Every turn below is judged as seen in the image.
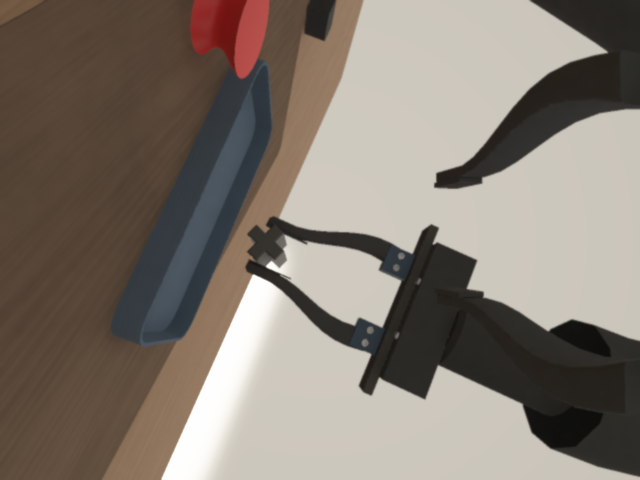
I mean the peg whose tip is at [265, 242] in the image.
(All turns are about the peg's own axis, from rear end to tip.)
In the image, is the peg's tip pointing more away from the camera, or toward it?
toward
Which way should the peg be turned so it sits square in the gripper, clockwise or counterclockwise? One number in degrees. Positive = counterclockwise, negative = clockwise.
+19
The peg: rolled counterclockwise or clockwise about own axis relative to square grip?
clockwise
